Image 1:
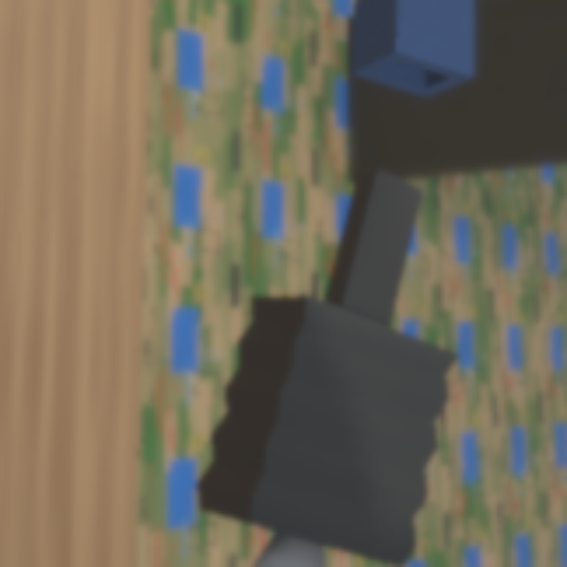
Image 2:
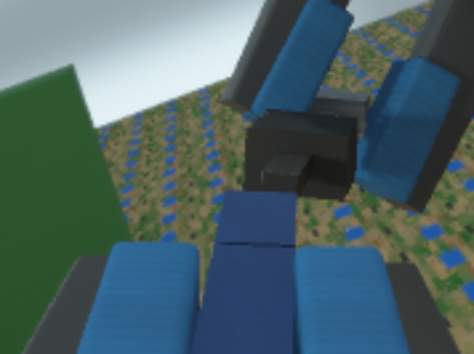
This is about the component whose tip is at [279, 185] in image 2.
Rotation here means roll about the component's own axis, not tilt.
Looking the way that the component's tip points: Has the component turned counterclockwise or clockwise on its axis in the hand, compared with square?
Clockwise
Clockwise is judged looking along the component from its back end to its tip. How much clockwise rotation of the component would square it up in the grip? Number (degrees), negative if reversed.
-29
